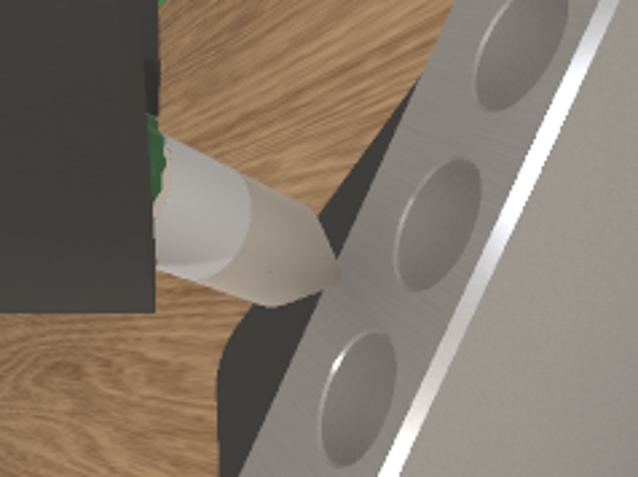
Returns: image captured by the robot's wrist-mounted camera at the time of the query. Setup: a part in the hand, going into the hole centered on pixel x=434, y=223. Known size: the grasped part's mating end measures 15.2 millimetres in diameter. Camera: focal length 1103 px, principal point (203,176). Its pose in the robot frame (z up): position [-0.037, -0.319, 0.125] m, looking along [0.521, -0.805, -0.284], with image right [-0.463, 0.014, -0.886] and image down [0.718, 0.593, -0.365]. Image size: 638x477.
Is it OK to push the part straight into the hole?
Not yet. Swing the part's tail end 31 deg further from the camera, pivoting on its leading end. Move the part 12 mm toward the top of the picture and 20 mm nearer to the camera. Then guide it straight in.

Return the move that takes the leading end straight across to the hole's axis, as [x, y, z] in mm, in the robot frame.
[-20.9, 10.0, 0.0]

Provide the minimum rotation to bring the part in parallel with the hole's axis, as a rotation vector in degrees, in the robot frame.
[25, 18, 0]

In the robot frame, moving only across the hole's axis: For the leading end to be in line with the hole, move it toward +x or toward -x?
-x

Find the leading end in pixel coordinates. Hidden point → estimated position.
(329,274)

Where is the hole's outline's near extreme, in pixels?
(469,234)

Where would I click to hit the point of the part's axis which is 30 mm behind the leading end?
(204,221)

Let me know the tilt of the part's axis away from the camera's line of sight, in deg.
35 deg

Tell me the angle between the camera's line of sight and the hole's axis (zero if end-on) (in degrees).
62 deg

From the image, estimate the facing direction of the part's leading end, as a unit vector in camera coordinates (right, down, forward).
[0.61, 0.29, 0.73]

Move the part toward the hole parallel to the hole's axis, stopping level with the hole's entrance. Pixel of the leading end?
(341,279)
